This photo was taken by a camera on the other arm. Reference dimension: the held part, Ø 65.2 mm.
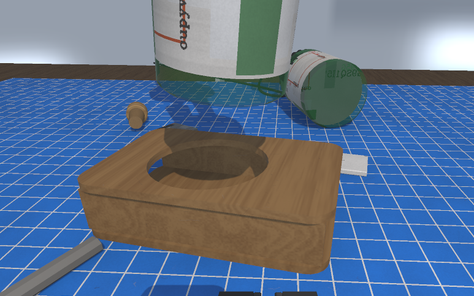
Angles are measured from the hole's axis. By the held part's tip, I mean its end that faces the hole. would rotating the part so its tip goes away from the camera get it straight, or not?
no
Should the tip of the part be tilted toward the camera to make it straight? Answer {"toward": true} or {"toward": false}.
{"toward": true}
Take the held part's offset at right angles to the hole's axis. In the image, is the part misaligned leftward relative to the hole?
No
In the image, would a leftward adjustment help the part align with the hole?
Yes
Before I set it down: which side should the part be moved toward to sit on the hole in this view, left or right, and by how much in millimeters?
Left, 10.1 millimeters
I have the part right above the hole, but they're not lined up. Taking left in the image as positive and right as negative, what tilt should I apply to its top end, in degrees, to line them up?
5°
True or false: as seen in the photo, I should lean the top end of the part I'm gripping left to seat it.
True
